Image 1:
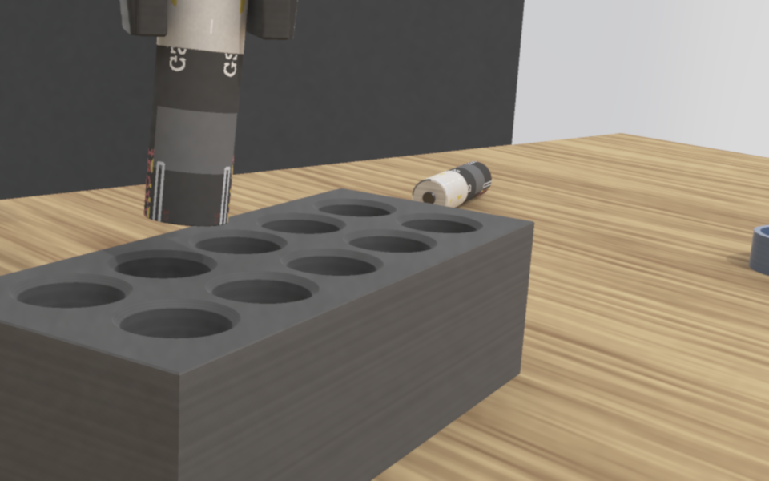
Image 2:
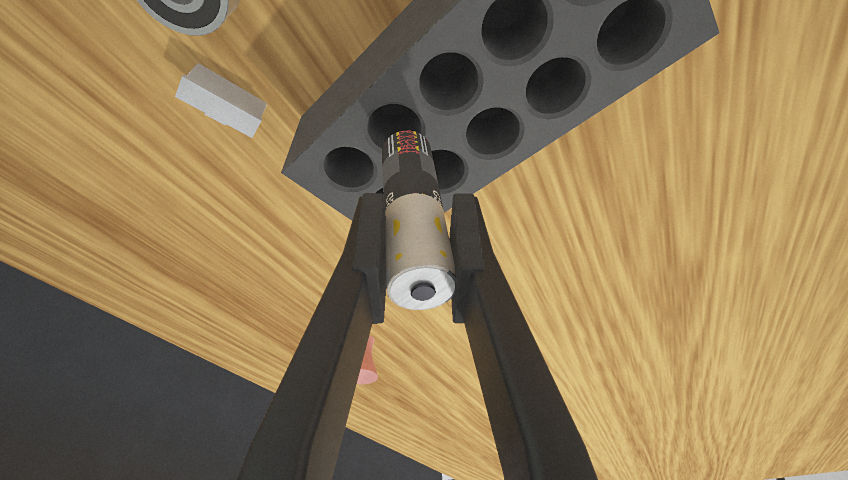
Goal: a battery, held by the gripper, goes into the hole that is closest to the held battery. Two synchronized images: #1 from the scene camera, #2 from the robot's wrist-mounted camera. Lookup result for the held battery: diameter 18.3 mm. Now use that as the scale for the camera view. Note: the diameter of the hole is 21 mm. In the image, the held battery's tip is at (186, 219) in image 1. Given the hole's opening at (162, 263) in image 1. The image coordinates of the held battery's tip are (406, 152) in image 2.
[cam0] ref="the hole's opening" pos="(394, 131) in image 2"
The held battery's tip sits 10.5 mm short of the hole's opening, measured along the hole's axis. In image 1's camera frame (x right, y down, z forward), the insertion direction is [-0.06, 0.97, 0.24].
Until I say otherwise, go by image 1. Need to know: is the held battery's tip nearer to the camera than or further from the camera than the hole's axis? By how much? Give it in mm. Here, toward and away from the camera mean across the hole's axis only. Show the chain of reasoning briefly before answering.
Image 1: leading end at (186, 219), hole at (162, 263)
Image 2: leading end at (406, 152), hole at (394, 131)
Let g be the gap along the axis, d the offset away from image 1's camera, and s the offset to the right in image 1
s ≈ 4.9 mm
In image 1 it looks 9.7 mm out along the axis: 0.96 g + 0.27 d = 9.7
In image 2 it looks 7.3 mm out along the axis: 0.53 g - 0.85 d + 0.03 s = 7.3
Solving: g = 10.6 mm, d = -1.8 mm
Answer: Nearer, 1.8 mm
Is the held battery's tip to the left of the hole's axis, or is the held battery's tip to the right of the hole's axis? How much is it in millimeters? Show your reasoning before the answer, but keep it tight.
Leading end at (186, 219), hole at (162, 263)
Gap along the axis ≈ 10.5 mm
Pushed straight in, it lands at (185, 265)
Its miss has a component of 22.5 px to the right
Scale that way ≈ 4.59 px/mm
Offset = 22.5 / 4.59 = 4.9 mm
Answer: Right, 4.9 mm
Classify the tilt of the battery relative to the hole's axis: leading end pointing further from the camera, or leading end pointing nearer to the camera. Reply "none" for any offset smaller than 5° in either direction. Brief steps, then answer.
If it were straight, the battery would be seen about 77° from end-on
It's seen about 80° from end-on
Its tail end leans 80 - 77 = 3° further from the camera, so its leading end points nearer to the camera
Answer: none
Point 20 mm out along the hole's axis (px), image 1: (163, 174)
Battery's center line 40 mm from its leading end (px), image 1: (201, 34)
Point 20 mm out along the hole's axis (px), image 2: (392, 162)
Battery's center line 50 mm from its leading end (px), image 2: (417, 247)
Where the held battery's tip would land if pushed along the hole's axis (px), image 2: (406, 136)
